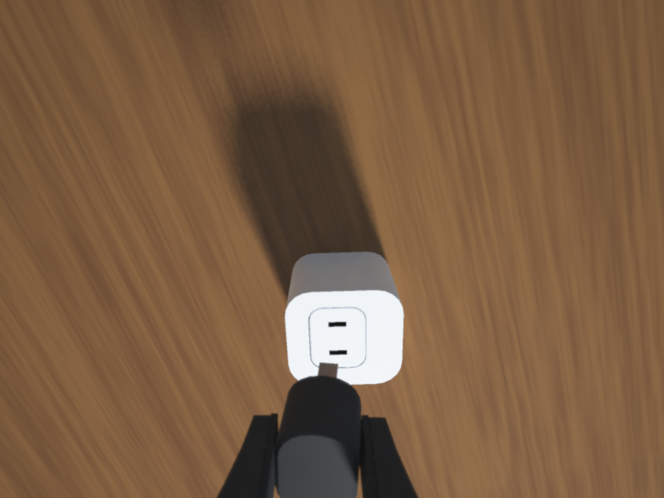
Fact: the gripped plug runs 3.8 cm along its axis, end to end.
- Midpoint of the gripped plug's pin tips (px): (328, 379)
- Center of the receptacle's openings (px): (337, 338)
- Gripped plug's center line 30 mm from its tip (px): (319, 451)
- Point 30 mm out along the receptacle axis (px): (340, 389)
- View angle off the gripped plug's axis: 40.6 degrees
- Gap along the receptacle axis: 22.8 mm
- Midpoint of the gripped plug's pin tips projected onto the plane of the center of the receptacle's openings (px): (328, 341)

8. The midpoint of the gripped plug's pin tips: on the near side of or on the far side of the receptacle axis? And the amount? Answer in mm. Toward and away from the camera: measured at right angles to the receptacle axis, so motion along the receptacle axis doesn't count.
Far side, 1.4 mm

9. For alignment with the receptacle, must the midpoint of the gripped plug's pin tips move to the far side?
No

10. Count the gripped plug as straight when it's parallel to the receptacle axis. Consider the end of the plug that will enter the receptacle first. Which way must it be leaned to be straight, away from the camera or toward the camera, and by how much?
Away from the camera, 2.8°

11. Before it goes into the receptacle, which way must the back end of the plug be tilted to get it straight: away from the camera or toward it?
The back end must be tilted 2.8° toward the camera.

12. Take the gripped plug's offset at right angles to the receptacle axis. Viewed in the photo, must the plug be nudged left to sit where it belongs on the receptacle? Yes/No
No

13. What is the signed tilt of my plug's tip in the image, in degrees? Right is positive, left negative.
5.5°

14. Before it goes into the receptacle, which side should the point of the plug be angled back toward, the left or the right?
It should be angled back toward the left.

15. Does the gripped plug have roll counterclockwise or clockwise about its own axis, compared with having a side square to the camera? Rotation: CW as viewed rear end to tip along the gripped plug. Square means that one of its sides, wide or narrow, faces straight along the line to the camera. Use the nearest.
Counterclockwise
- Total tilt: 6.2 degrees
